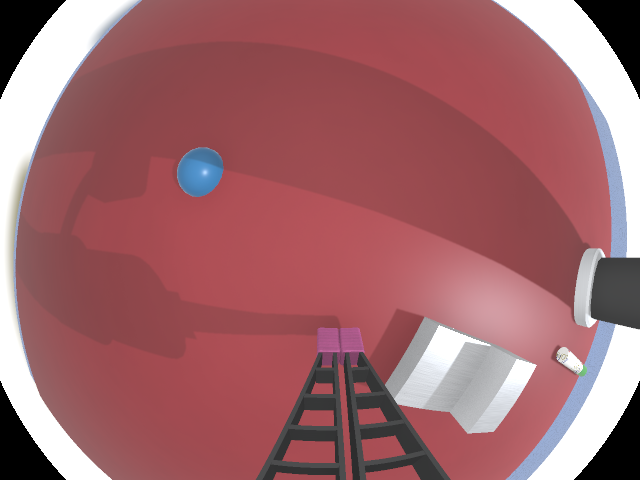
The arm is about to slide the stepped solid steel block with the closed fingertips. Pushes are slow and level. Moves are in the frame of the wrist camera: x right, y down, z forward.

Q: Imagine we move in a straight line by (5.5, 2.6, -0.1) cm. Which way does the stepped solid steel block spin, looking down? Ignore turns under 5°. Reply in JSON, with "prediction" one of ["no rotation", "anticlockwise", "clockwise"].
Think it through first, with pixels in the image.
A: The push goes from (338, 335) to (431, 366).
In the image, it goes mostly right.
The center of mass is at (469, 379). Projected to the push's height, it's at (463, 374).
The push's line passes through the center of mass.
Pushing right, through the center of mass, slides it with almost no turn.
Answer: {"prediction": "no rotation"}

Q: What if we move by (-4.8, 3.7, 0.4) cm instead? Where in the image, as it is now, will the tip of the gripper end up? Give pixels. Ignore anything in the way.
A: (252, 383)
